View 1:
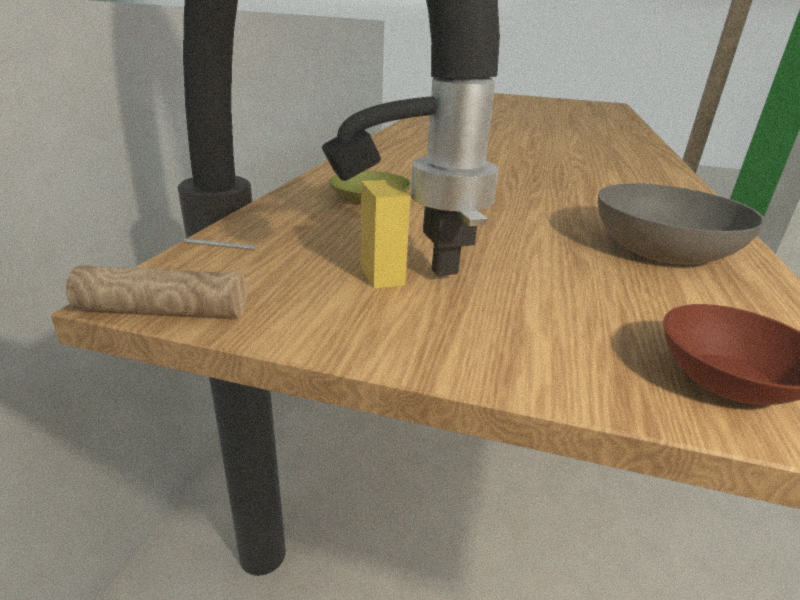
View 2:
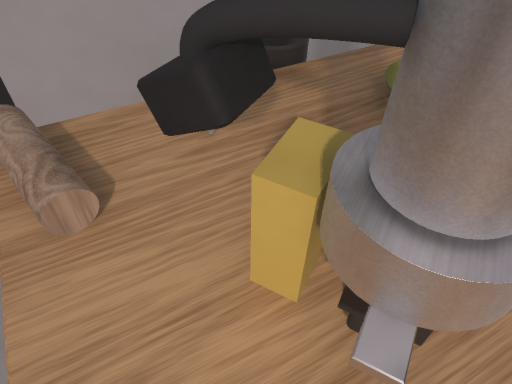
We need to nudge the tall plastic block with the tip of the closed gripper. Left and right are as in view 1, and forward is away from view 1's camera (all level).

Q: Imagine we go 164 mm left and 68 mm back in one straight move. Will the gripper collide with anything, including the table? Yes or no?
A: Yes
